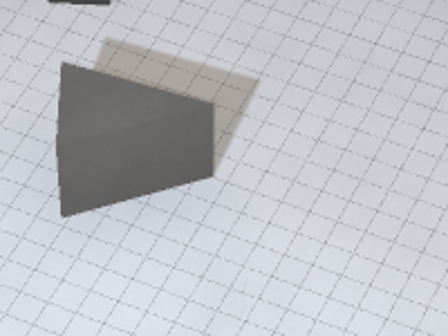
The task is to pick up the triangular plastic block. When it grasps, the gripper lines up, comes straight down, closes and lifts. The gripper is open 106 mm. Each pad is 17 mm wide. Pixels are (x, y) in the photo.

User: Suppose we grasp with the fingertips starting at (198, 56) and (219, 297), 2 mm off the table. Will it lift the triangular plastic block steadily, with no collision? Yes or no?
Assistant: Yes
